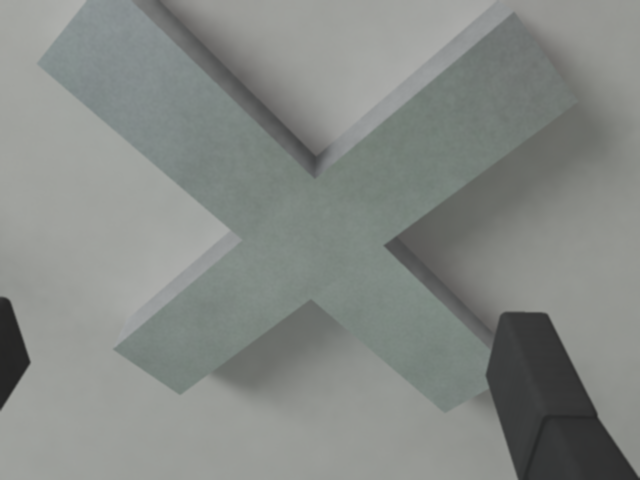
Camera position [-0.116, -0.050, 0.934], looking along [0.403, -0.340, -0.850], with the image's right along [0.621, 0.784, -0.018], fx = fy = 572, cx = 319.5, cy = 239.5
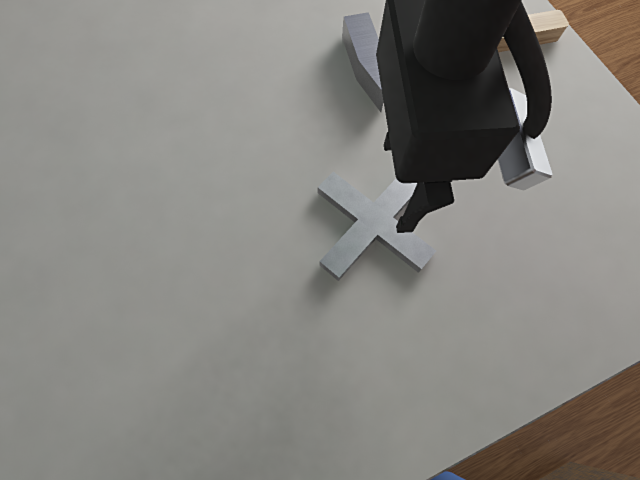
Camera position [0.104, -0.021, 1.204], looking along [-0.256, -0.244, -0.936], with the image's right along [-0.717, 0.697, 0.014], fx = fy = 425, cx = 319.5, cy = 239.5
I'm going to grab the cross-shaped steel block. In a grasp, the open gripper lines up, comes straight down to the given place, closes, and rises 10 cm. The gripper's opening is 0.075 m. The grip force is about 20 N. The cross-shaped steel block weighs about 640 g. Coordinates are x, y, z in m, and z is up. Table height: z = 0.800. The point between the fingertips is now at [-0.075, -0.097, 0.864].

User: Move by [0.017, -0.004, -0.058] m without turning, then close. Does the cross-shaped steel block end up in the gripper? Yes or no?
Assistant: Yes
